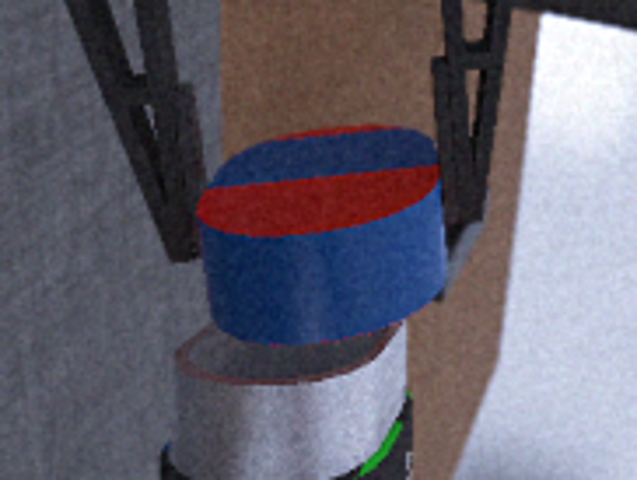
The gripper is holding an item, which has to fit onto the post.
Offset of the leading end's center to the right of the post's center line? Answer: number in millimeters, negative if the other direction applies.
5.4
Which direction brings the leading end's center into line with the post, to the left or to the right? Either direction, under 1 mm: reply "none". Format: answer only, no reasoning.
Left
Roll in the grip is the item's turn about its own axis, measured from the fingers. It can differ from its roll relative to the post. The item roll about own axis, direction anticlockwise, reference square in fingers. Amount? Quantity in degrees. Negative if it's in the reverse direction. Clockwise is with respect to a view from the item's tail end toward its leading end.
-3
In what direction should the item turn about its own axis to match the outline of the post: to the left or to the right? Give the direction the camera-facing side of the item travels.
Left
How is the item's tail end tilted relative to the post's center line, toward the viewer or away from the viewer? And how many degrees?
11 degrees toward
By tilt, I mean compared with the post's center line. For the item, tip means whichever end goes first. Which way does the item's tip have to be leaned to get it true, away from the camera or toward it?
Toward
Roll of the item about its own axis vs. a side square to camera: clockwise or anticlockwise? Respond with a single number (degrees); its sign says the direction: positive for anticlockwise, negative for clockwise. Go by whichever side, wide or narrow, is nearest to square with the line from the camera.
-7
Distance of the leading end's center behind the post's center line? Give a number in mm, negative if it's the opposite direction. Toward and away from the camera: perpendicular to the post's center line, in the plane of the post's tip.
5.0
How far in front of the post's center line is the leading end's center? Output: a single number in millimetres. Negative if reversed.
-5.0
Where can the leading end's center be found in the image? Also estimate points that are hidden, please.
(334, 264)
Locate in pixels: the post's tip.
(298, 332)
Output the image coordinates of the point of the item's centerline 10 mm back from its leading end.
(328, 205)
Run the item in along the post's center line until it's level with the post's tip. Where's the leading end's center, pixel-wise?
(333, 319)
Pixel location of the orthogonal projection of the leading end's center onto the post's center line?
(299, 274)
